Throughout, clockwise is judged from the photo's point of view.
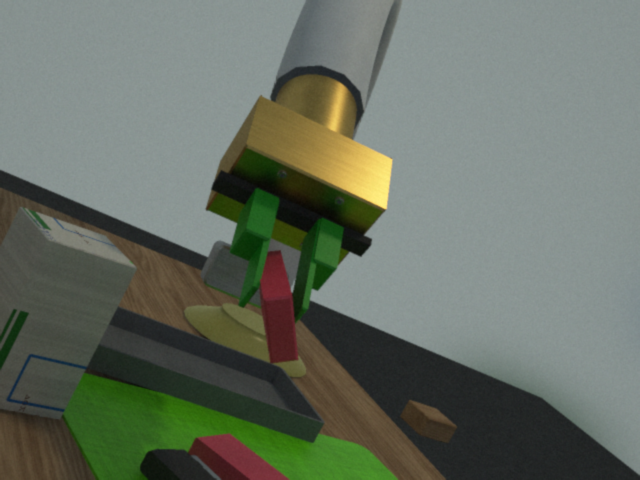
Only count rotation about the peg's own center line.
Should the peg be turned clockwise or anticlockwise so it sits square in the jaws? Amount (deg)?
Clockwise, 32 degrees

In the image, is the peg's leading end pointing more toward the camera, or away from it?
Toward

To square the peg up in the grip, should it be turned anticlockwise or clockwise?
Clockwise
